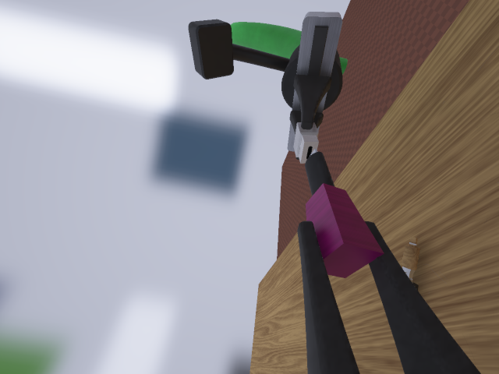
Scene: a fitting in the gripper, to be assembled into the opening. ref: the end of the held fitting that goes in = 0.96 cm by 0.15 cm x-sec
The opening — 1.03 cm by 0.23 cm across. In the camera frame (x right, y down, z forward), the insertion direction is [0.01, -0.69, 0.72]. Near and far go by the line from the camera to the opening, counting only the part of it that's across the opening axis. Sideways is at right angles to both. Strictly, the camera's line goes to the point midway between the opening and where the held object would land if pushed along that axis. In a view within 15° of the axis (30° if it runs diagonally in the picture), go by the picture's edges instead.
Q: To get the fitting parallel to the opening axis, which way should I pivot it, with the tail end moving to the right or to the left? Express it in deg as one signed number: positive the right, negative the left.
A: 1

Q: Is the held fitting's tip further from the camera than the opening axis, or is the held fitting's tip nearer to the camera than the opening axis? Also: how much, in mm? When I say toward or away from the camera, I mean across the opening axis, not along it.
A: Nearer, 6 mm

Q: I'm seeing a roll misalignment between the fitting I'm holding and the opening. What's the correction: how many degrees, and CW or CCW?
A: 22° CCW

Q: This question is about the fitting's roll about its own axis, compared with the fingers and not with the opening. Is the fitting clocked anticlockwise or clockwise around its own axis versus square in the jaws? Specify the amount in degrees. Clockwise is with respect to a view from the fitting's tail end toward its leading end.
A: Clockwise, 20°
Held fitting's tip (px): [311, 154]
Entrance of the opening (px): [309, 153]
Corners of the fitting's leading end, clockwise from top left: [314, 148], [317, 149], [309, 160], [307, 159]
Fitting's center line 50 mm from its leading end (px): [331, 220]
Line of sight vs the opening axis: 38°
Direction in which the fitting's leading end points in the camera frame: [0.02, -0.69, 0.72]
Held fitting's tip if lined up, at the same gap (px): [312, 162]
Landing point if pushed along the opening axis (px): [308, 145]
